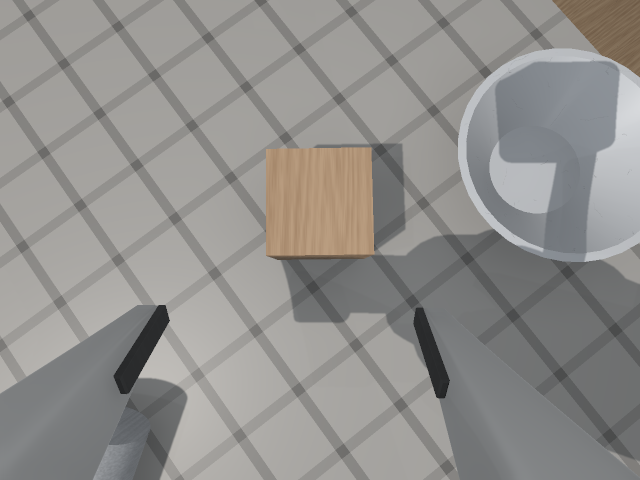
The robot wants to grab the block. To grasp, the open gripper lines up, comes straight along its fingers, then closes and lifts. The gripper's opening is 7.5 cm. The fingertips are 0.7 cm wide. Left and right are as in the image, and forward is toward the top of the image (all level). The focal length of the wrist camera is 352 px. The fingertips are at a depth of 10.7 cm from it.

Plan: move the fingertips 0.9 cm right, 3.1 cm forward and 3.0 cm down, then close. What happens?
It's held firmly, and lifts cleanly.

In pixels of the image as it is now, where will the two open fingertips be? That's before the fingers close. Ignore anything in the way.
(226, 225) and (414, 227)

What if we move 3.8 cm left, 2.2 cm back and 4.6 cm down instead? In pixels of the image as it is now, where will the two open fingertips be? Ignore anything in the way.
(125, 354) and (299, 356)

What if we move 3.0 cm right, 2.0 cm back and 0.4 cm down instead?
(268, 376) and (511, 379)
